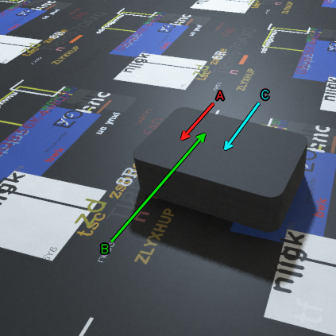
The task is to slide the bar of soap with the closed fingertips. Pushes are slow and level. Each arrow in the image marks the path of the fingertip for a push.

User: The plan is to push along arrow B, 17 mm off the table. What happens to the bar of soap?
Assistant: It slides, and turns clockwise by about 45° (seen from above).
